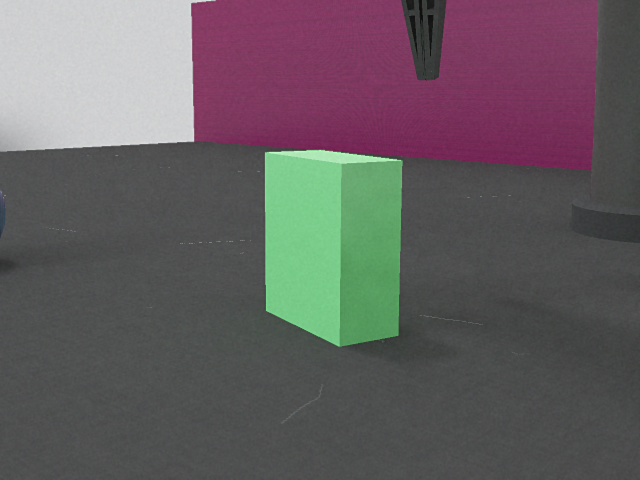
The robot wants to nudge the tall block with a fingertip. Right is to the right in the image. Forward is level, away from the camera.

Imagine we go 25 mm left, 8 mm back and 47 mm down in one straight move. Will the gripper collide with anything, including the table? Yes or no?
No
